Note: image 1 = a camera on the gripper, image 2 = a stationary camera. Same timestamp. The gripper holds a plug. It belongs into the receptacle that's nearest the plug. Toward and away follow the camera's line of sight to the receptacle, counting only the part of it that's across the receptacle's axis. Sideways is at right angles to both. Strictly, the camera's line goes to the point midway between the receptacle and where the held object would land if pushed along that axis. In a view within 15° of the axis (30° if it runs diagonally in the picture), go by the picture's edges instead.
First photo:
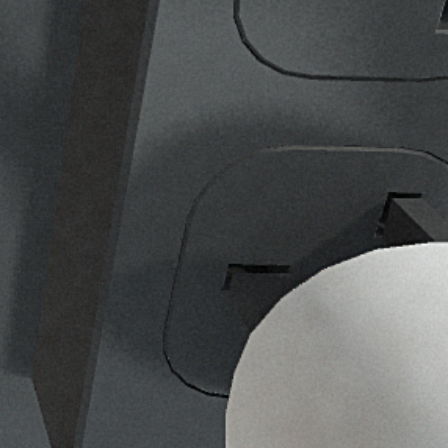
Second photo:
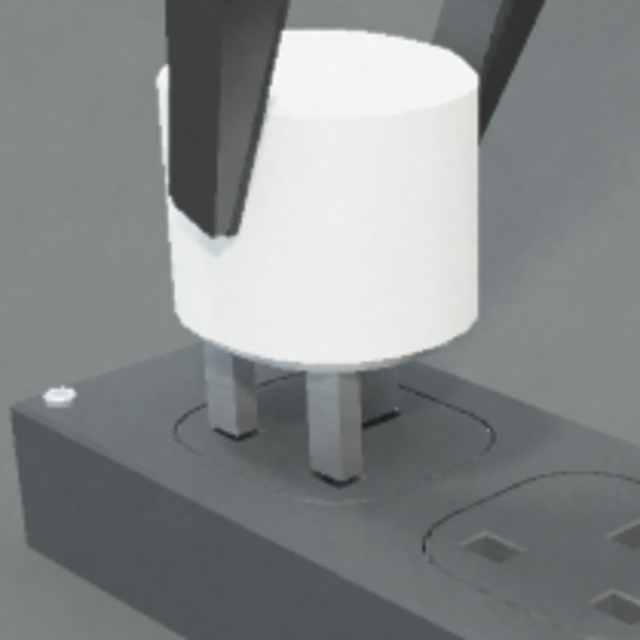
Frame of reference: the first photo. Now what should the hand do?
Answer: It's lined up and straight, so push it straight in.
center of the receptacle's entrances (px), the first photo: (311, 281)
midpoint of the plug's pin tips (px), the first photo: (312, 282)
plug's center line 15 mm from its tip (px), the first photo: (374, 365)
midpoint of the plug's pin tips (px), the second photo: (332, 430)
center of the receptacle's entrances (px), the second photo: (334, 431)
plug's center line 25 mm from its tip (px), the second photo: (326, 268)
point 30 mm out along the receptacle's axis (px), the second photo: (326, 235)
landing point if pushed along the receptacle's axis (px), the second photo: (332, 431)
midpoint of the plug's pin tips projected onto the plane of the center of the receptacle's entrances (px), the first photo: (311, 282)
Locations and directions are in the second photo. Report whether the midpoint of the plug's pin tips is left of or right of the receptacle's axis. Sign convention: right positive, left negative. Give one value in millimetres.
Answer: -0.2
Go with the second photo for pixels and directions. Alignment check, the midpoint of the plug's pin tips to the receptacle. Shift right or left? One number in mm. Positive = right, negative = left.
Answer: 0.2
